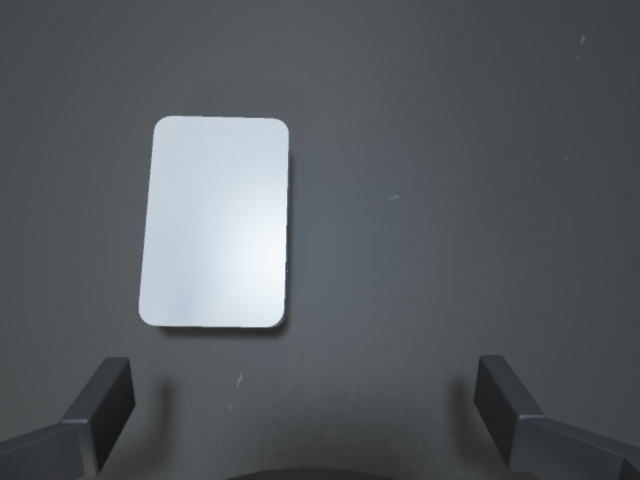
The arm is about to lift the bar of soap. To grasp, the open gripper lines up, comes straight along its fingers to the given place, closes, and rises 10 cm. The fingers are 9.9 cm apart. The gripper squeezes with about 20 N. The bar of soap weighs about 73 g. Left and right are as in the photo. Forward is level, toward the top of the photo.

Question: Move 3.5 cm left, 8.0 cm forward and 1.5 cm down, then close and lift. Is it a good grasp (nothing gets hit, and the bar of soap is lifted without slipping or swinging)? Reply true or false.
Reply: false
